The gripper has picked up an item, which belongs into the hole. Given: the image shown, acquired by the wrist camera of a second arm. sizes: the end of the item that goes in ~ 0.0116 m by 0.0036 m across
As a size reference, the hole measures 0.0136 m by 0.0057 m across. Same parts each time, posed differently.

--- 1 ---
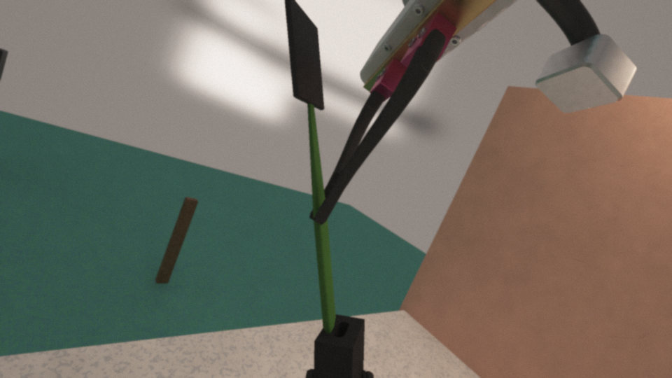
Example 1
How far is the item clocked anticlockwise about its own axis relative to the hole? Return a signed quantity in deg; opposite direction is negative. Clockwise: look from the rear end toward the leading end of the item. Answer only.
0
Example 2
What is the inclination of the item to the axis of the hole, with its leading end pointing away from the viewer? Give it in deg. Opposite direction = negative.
1
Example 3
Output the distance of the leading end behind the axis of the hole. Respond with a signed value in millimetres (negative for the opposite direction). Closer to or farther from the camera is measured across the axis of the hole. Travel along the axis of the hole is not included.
-0.8
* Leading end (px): (330, 329)
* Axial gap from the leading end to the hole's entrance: 0.4 mm

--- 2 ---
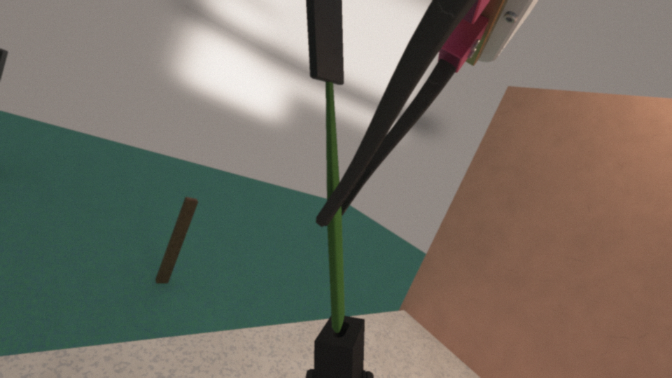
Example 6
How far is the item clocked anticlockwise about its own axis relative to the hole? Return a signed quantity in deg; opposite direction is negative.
0
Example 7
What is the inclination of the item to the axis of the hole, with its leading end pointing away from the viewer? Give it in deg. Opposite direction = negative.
12
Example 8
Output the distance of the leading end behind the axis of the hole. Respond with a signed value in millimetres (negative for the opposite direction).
-5.9
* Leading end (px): (338, 327)
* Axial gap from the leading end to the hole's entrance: 4.3 mm

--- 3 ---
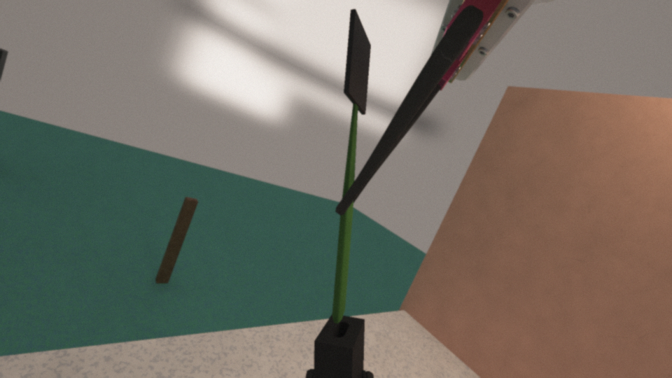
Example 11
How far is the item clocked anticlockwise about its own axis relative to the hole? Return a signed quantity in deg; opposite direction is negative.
-3
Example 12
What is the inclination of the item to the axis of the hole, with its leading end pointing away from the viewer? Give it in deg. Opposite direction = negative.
-6
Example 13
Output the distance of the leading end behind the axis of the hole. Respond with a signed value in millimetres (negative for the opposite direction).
0.5
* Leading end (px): (338, 320)
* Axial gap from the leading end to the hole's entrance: 4.0 mm

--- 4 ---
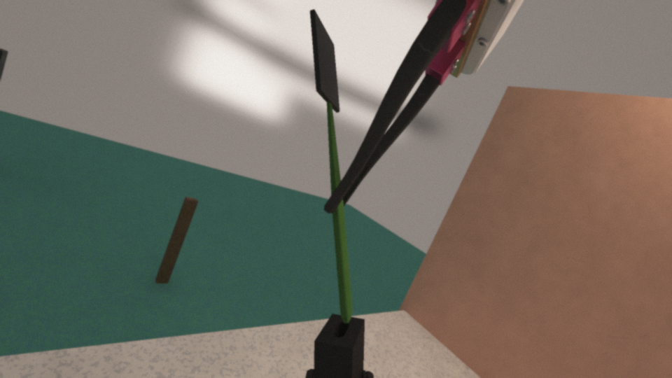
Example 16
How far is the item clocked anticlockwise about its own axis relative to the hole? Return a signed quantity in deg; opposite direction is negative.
1
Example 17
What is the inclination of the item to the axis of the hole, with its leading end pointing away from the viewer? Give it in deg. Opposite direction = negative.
-8
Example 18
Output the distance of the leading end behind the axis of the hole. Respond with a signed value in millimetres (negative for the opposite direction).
-2.4
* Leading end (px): (347, 320)
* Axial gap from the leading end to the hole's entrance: 5.8 mm

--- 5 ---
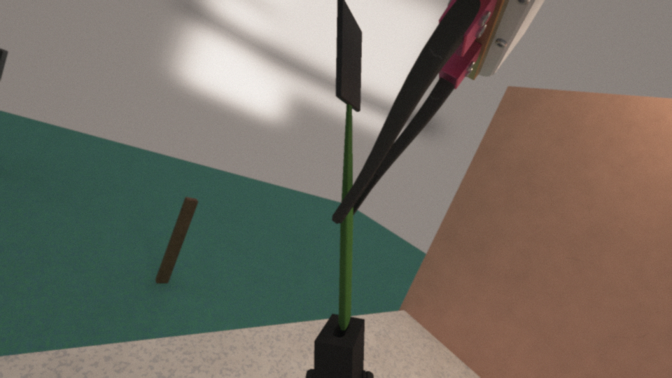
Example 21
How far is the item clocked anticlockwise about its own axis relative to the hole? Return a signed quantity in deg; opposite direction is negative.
-3
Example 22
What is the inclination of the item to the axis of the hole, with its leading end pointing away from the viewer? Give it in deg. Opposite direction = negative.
0
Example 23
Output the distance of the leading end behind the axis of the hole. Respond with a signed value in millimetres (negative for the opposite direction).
1.3
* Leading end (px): (344, 326)
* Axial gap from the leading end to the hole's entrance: 0.6 mm

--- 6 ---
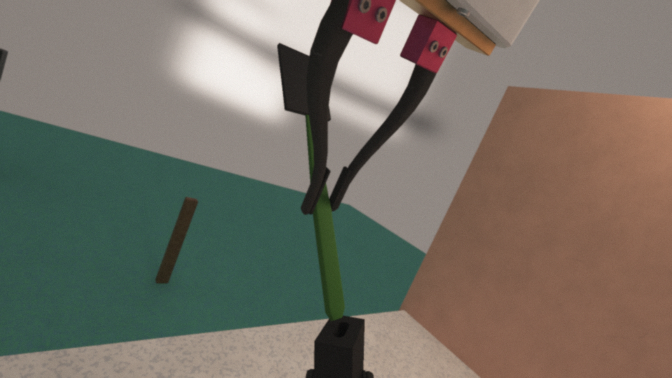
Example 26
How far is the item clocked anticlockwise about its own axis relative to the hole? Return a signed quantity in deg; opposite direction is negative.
-30
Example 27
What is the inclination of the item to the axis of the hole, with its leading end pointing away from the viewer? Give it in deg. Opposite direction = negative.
-15
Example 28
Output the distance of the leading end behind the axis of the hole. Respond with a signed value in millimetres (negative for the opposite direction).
-0.6
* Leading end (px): (336, 318)
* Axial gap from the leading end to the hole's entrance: 5.5 mm

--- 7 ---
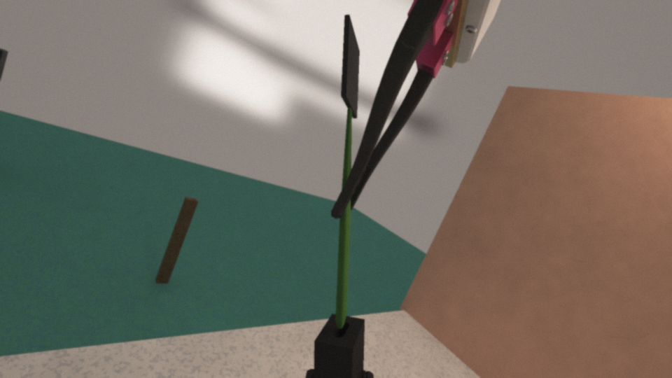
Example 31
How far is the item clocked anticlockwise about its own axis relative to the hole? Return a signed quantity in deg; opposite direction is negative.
3
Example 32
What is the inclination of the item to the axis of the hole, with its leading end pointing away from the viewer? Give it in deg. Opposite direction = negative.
-8
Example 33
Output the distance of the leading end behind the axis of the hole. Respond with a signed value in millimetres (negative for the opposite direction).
-1.6
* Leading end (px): (340, 325)
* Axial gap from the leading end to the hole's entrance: 2.6 mm

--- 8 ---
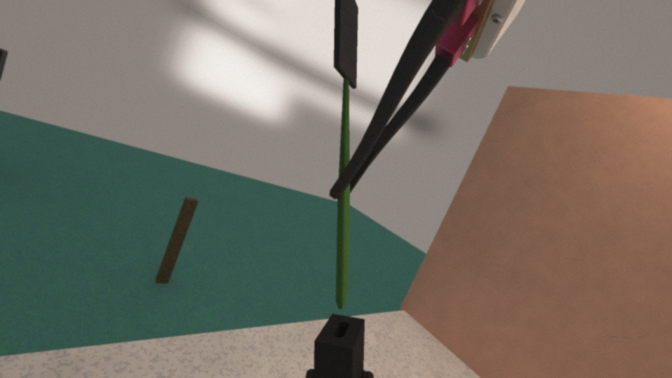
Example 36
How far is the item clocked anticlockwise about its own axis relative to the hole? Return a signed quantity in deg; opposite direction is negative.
0
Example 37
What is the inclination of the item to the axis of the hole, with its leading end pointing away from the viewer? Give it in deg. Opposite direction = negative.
0
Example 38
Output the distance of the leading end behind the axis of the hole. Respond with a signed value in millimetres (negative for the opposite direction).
0.0
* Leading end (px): (341, 305)
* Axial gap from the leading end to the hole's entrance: 11.7 mm
